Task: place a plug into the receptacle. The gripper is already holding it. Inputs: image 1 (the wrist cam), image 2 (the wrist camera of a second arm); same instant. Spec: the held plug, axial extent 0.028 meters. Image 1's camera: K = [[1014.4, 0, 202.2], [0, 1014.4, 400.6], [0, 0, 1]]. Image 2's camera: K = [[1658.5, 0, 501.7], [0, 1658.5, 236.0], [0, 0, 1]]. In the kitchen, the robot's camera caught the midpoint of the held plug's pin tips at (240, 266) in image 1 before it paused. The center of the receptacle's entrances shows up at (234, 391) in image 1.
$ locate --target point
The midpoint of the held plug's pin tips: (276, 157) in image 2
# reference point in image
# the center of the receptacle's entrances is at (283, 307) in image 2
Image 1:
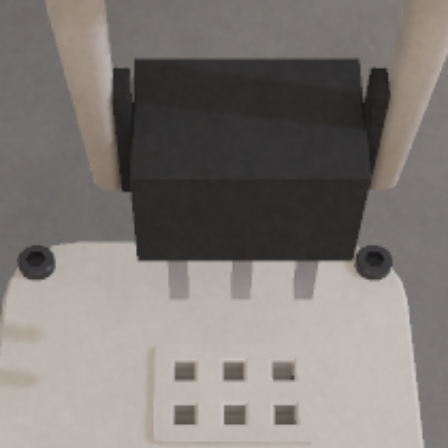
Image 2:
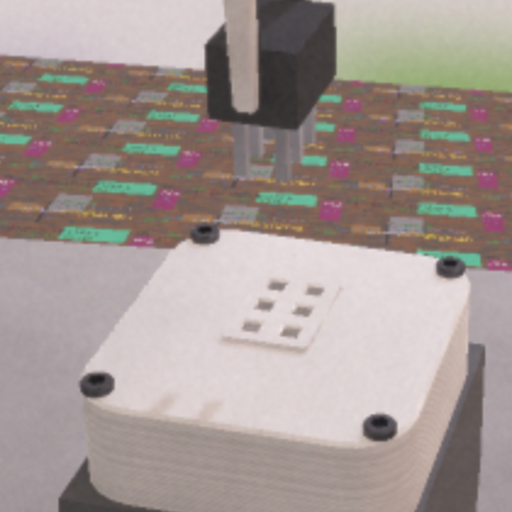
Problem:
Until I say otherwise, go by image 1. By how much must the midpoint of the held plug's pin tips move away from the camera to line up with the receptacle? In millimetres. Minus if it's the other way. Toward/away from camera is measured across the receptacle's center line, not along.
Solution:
0

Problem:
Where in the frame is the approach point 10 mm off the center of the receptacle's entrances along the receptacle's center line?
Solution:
(236, 360)

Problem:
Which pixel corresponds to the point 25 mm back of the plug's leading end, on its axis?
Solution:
(247, 133)

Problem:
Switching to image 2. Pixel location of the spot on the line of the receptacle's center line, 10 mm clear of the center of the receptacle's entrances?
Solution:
(281, 264)

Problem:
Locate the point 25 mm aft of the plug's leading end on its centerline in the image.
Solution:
(272, 37)

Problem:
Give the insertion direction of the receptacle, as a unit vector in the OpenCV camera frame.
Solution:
[-0.04, 0.87, 0.50]

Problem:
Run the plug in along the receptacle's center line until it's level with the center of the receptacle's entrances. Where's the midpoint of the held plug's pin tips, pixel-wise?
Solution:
(281, 307)

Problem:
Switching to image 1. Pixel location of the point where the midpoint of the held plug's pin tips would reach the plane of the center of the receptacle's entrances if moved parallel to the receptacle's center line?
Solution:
(233, 389)
